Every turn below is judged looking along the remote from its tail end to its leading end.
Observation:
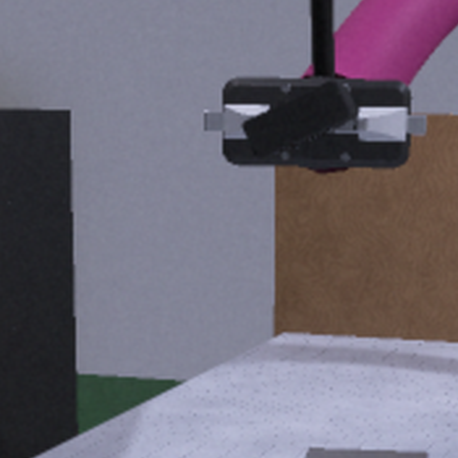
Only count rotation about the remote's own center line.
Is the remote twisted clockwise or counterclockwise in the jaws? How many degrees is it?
26° clockwise
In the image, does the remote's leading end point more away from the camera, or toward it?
Toward
